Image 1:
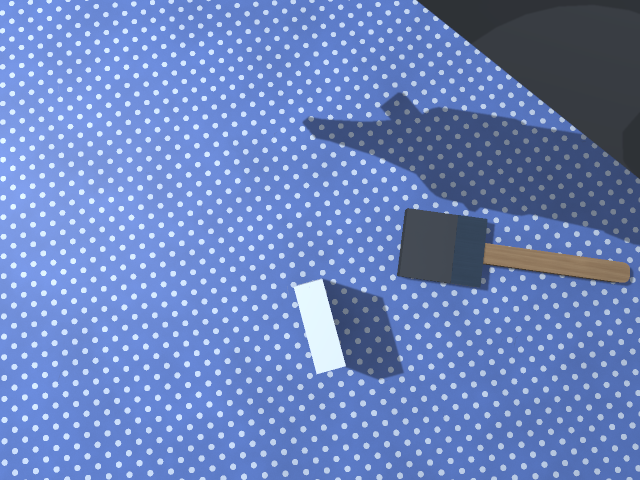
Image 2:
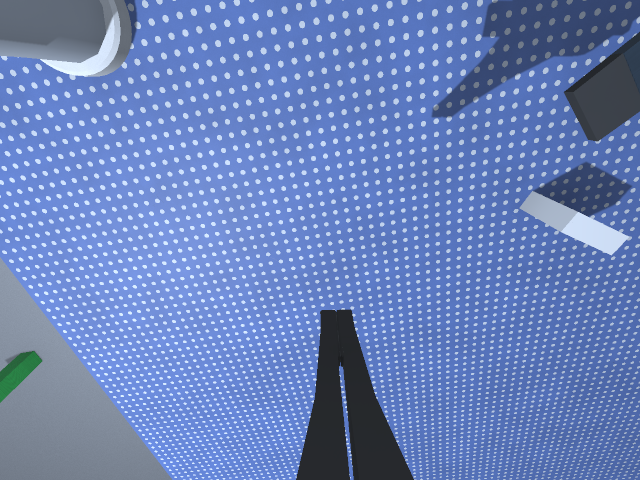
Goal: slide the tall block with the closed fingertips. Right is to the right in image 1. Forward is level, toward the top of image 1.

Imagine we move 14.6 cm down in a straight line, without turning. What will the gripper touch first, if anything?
Nothing
